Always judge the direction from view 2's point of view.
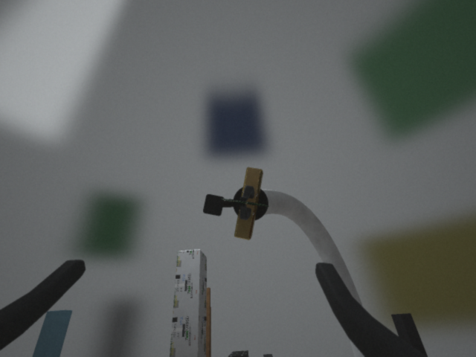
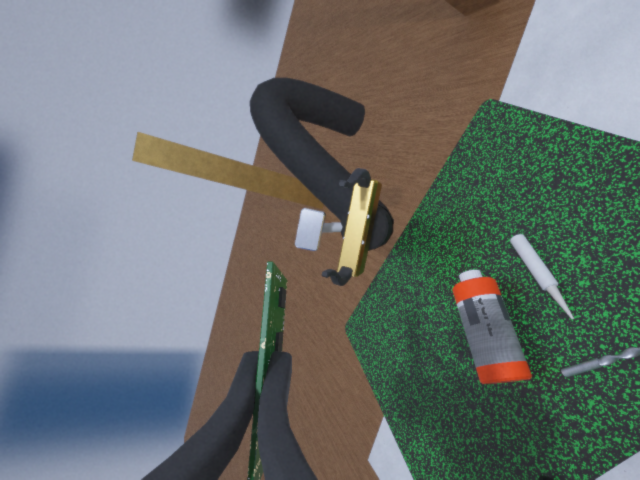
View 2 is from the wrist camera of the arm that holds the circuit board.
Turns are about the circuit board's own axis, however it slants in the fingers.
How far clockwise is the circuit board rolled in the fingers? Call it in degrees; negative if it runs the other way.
2
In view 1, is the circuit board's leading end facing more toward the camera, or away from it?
toward
